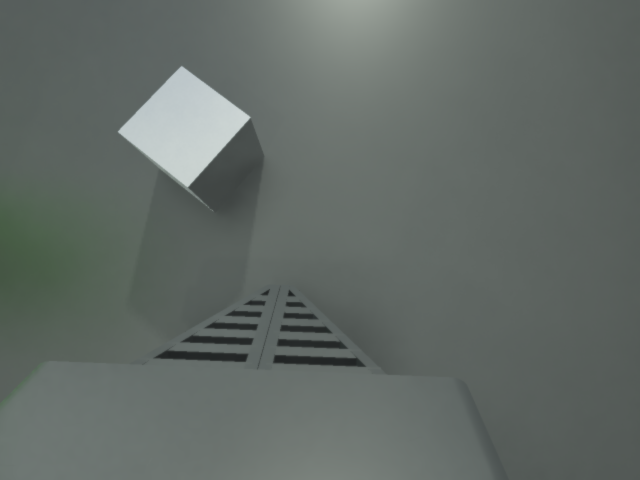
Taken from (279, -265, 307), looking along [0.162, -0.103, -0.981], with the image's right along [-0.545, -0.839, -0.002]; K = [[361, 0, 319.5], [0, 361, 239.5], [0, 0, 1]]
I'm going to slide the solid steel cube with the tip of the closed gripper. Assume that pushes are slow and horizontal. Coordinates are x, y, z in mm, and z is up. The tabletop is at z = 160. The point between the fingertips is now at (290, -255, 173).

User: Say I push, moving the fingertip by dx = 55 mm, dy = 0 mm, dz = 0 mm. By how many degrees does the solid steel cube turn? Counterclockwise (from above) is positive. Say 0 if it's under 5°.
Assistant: -19

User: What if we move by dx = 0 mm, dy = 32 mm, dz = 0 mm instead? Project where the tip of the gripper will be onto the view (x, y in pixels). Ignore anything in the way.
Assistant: (203, 348)

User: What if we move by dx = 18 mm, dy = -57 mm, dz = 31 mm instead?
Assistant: (397, 141)

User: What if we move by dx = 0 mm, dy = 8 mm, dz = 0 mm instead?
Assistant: (263, 310)
